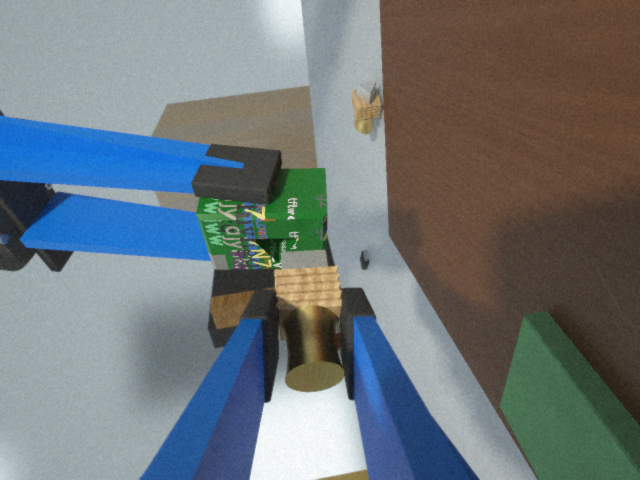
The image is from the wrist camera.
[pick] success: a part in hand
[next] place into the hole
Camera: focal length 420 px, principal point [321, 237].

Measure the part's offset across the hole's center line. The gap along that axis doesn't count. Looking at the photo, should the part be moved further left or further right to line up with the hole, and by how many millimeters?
Further left, 10.2 mm

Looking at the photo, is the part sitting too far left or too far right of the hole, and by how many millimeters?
Too far right, 10.2 mm

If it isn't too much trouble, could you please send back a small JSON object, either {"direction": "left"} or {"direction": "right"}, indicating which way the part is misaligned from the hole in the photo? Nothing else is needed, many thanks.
{"direction": "right"}

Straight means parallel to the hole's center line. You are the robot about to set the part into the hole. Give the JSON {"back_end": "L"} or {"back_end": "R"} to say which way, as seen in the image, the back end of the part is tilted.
{"back_end": "R"}

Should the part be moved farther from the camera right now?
Yes

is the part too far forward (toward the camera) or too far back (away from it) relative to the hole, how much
too far forward, 7.5 mm

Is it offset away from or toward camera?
Toward
